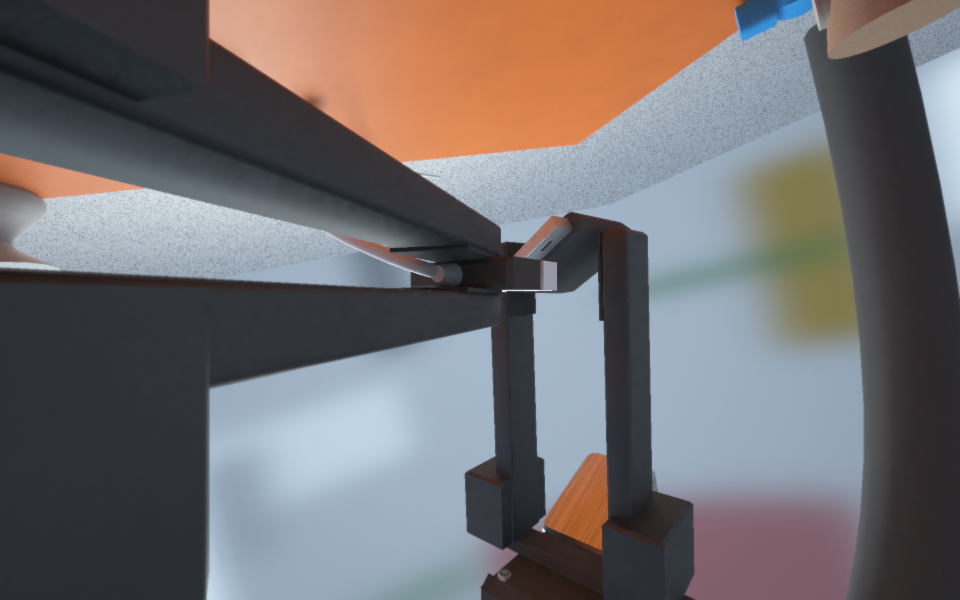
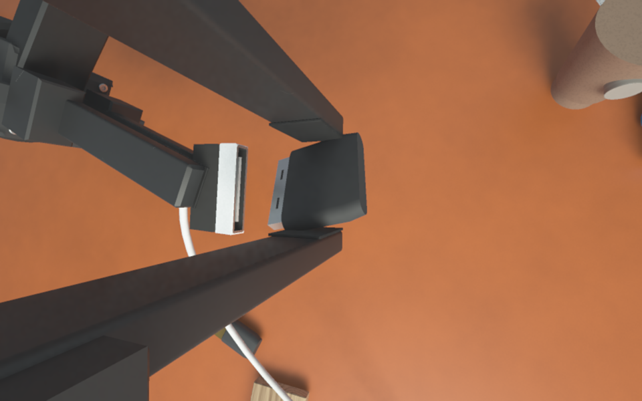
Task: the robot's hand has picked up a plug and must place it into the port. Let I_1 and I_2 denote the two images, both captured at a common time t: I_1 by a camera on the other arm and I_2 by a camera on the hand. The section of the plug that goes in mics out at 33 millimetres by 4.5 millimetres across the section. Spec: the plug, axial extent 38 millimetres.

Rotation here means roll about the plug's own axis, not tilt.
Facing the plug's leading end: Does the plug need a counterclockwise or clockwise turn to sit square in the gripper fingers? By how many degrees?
31° clockwise
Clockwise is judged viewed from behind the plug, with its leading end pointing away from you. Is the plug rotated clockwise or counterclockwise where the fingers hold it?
Clockwise
